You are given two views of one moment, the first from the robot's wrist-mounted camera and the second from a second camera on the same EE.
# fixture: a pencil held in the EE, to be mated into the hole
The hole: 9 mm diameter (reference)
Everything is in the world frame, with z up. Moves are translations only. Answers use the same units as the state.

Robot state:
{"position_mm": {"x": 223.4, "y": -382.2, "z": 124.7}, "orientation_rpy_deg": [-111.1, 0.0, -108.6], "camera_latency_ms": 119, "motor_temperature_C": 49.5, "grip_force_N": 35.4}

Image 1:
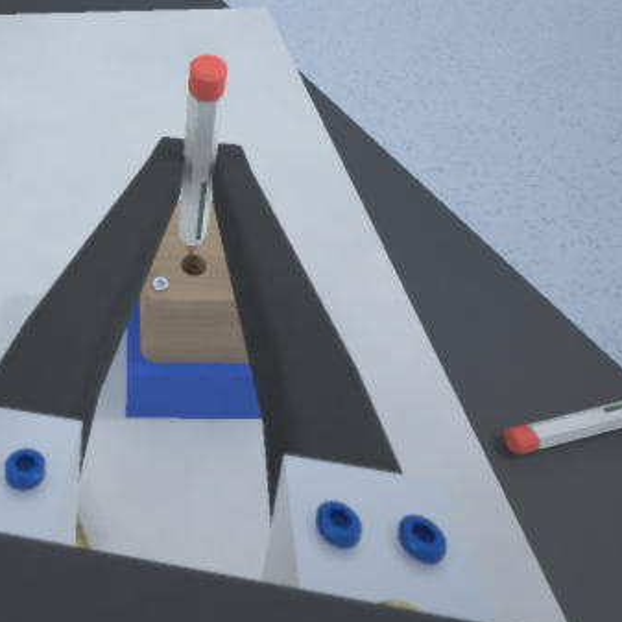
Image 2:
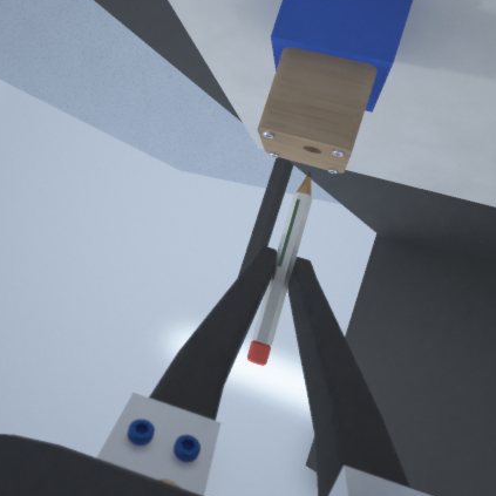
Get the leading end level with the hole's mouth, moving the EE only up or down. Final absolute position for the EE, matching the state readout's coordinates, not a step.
{"x": 223.4, "y": -382.2, "z": 113.5}
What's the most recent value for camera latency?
119 ms
